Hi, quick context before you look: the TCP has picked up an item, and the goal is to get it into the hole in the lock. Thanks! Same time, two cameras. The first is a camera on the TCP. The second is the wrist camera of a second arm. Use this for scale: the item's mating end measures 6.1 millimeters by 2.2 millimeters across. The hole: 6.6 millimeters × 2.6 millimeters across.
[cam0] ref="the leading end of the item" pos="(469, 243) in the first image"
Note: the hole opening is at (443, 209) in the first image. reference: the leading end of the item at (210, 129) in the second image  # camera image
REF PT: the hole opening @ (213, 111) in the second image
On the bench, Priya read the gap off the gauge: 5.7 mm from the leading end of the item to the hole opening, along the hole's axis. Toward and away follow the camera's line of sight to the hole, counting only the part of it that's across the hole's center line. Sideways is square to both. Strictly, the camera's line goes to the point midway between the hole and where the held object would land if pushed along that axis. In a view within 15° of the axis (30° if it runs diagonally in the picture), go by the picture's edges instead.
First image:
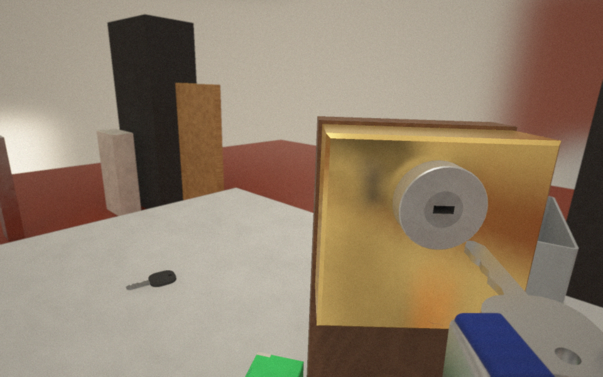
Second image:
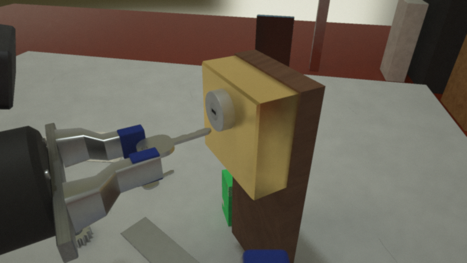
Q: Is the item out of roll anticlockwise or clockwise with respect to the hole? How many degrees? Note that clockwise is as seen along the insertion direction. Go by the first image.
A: Anticlockwise, 2°

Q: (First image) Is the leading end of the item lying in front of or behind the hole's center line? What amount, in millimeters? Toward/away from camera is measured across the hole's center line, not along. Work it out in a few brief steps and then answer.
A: The first image: leading end at (469, 243), hole at (443, 209)
The second image: leading end at (210, 129), hole at (213, 111)
Let g be the gap along the axis, d the offset away from the first image's camera, and s the offset downward in the first image
s ≈ 2.2 mm
In the first image it looks 12.3 mm out along the axis: 0.49 g + 0.87 d - 0.02 s = 12.3
In the second image it looks 4.8 mm out along the axis: 0.93 g - 0.12 d + 0.36 s = 4.8
Solving: g = 5.7 mm, d = 11.0 mm
Final answer: Behind, 11.0 mm

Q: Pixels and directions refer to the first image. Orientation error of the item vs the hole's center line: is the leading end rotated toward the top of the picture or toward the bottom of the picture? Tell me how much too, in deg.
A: Up, 4°
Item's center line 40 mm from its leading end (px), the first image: (552, 346)
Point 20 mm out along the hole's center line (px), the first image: (473, 236)
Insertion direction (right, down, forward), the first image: [0.00, -0.27, 0.96]
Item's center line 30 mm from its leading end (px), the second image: (166, 143)
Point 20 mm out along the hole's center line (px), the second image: (185, 118)
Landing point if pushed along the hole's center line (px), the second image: (218, 127)
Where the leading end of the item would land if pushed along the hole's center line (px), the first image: (461, 236)
